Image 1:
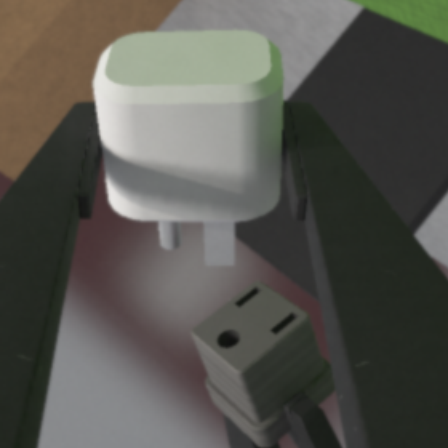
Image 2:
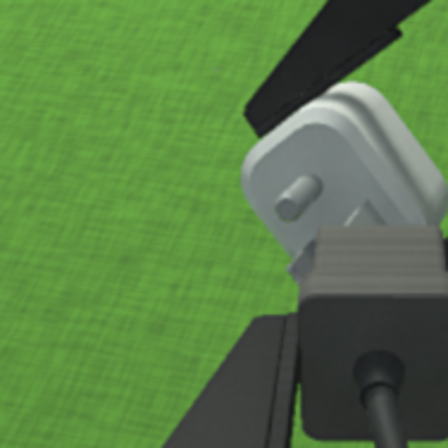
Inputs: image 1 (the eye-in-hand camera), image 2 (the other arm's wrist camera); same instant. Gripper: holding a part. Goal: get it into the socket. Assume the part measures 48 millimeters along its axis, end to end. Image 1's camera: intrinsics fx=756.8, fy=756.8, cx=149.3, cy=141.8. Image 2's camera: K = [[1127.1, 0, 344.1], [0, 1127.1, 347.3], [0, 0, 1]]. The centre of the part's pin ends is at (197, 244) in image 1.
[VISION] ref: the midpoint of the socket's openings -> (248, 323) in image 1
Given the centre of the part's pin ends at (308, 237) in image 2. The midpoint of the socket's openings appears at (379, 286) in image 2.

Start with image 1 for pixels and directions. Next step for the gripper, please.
Swing the part's rear end 13.3 degrees to the left and 6.2 degrees further from the camera, pivoting on its leading end. Turn it 39.1 degrees anticlockwise, as seen from its rear end. Shift the part 4.5 mm to the right and 10.8 mm nearer to the camera. Then push it straight in.
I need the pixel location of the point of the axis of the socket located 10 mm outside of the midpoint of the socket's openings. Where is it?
(236, 291)
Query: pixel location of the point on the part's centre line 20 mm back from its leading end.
(193, 173)
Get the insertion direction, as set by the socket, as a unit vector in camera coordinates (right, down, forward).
[0.32, 0.81, 0.49]
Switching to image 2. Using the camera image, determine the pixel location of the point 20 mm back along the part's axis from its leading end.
(336, 206)
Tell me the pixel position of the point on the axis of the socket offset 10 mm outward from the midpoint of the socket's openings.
(379, 255)
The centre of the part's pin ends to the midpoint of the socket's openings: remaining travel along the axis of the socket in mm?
17.2 mm
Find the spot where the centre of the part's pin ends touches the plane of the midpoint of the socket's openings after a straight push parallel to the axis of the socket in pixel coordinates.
(302, 287)
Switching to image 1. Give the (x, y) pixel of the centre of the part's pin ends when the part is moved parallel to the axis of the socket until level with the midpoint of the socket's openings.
(218, 298)
